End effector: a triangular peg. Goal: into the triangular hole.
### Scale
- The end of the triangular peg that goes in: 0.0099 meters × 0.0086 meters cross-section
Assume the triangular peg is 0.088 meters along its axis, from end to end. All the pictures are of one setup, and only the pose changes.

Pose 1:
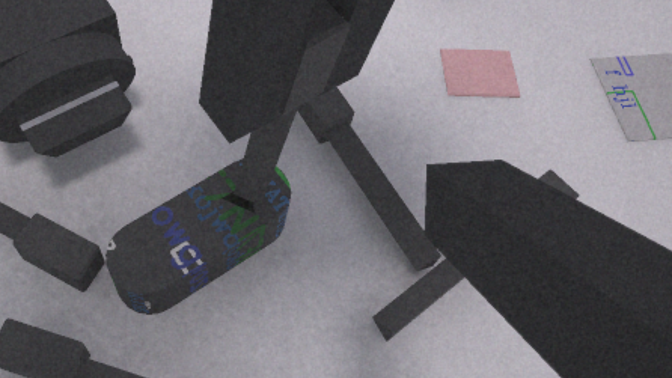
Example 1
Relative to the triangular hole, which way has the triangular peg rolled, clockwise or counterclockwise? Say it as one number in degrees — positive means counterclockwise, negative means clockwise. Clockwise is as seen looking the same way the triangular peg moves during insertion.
2.6
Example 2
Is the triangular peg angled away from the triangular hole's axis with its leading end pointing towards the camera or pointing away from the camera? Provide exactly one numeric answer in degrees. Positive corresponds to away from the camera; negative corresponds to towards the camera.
0.0
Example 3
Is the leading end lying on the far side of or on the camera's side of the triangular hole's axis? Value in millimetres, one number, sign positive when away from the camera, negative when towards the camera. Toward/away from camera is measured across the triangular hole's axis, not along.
1.5
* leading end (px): [250, 193]
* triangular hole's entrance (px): [242, 197]
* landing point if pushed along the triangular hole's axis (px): [250, 194]

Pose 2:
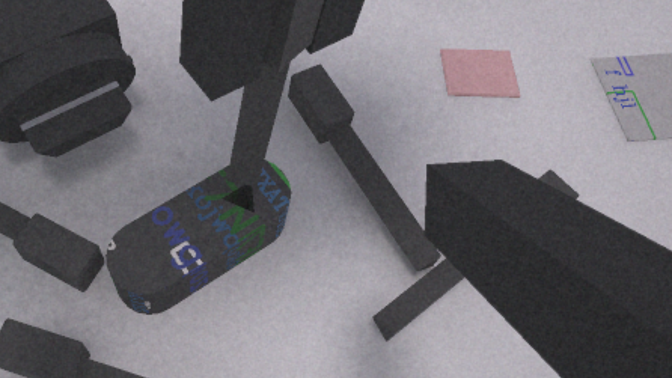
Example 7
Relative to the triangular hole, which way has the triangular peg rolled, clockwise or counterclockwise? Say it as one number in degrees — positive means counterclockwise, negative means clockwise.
15.1
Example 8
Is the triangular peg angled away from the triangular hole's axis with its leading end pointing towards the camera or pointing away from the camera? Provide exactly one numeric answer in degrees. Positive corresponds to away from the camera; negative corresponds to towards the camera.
-3.9
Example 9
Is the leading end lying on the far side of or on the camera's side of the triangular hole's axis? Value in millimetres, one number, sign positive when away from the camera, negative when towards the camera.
1.9
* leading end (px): [243, 177]
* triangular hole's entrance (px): [242, 197]
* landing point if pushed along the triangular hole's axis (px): [241, 192]

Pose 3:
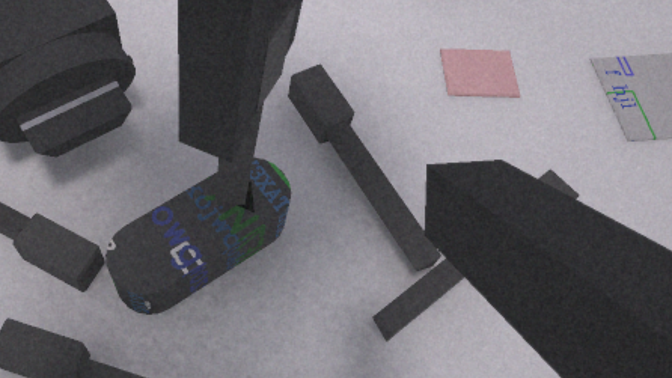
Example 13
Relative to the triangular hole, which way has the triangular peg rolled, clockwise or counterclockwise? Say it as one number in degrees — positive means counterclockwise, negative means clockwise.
26.5
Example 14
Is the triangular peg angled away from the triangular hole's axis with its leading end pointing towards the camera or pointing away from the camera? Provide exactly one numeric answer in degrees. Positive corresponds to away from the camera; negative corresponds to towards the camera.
-1.0
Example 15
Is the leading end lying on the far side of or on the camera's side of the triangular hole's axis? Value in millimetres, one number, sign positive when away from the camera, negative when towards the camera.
-1.7
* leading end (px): [229, 197]
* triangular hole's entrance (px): [242, 197]
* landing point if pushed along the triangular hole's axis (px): [229, 201]

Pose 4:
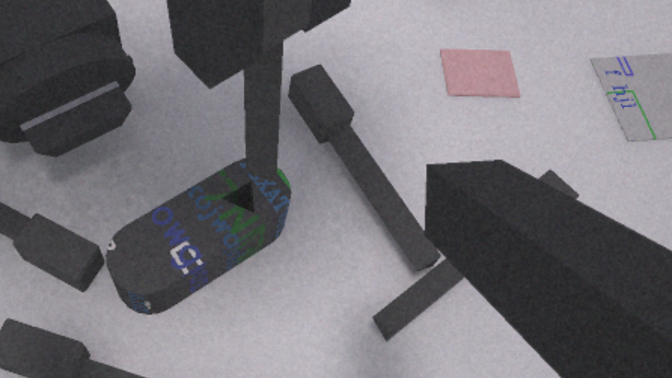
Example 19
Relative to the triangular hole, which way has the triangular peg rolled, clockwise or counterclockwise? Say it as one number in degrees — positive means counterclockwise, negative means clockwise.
2.5
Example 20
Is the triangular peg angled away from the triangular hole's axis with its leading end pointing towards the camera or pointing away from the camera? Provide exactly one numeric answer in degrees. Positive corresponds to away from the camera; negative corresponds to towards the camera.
-3.7
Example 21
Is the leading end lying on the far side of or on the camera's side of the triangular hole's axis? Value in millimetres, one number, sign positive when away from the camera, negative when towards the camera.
-0.4
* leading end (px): [264, 170]
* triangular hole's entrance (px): [242, 197]
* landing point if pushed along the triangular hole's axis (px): [260, 200]

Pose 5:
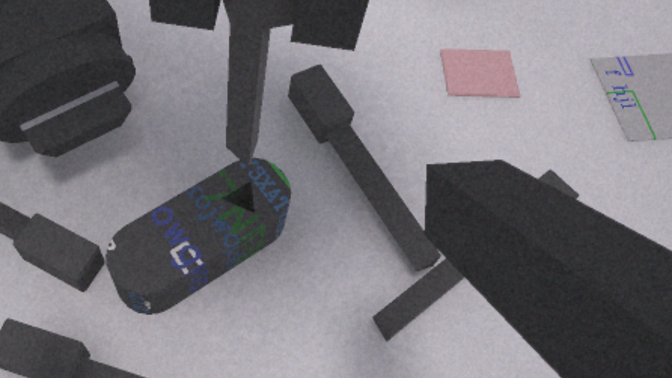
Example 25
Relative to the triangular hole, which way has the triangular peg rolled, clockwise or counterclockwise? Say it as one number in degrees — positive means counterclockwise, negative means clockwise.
-20.7
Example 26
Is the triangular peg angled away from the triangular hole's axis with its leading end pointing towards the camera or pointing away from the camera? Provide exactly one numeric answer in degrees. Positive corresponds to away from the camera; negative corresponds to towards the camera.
0.0
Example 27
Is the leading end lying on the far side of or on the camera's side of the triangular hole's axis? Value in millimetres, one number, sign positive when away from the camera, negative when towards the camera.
1.4
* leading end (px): [244, 152]
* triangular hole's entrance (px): [242, 197]
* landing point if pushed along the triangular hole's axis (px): [240, 193]
